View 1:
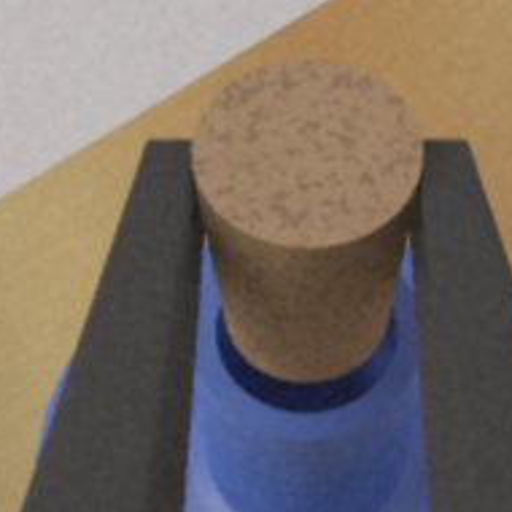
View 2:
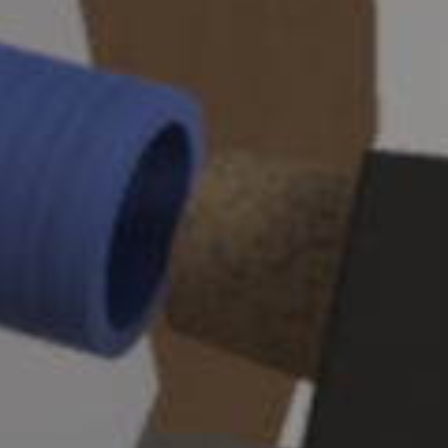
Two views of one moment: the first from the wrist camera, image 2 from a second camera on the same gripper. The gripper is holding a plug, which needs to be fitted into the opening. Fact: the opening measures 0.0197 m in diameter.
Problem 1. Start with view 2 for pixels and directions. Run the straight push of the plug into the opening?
Yes. It's lined up and straight, so slide it straight in.
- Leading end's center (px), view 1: [306, 306]
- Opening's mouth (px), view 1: [306, 328]
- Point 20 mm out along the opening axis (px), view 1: [306, 230]
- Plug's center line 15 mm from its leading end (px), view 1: [306, 231]
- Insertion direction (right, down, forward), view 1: [0.00, 0.60, 0.80]
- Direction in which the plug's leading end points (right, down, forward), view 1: [0.00, 0.60, 0.80]
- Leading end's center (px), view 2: [202, 241]
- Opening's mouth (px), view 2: [150, 226]
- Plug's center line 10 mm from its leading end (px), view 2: [307, 270]
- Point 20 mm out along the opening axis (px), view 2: [360, 284]
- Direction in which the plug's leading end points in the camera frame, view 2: [-0.96, -0.26, 0.14]
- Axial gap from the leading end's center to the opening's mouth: 5.0 mm
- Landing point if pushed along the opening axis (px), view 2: [150, 226]
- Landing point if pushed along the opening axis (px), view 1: [306, 329]
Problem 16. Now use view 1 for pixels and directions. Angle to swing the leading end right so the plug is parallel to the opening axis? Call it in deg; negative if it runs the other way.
0
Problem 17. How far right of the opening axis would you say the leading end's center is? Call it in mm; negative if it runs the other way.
0.0
